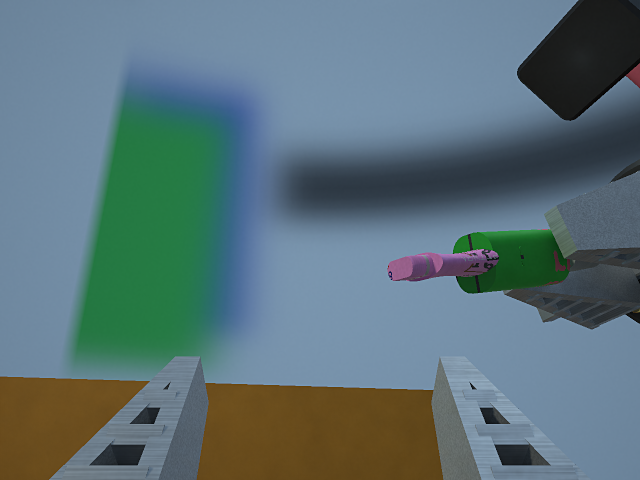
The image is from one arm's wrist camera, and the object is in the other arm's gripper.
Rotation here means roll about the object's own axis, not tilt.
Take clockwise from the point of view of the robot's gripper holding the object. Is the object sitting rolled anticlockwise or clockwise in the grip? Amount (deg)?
Anticlockwise, 16°
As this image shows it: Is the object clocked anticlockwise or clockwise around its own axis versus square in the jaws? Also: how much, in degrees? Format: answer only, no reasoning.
Clockwise, 16°
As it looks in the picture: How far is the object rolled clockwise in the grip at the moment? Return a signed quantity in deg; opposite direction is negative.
16
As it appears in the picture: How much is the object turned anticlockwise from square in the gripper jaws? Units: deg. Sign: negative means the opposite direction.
-16
